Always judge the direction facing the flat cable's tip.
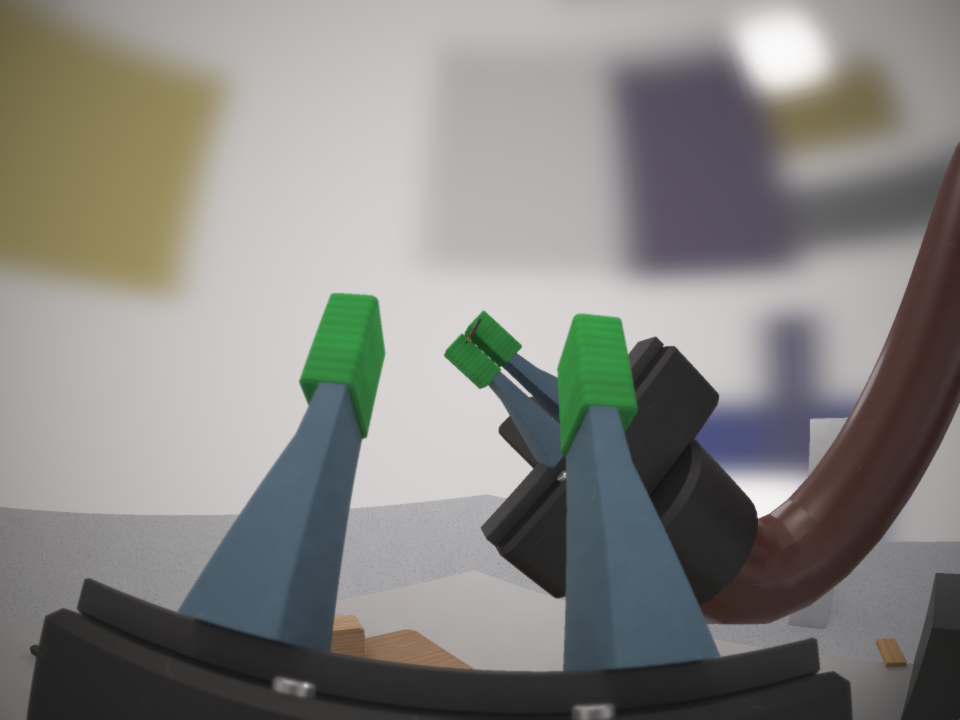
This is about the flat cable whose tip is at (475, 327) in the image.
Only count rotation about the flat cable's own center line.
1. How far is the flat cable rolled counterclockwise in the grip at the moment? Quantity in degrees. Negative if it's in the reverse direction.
13

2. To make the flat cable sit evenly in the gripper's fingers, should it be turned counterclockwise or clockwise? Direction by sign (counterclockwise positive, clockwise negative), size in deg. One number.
-13
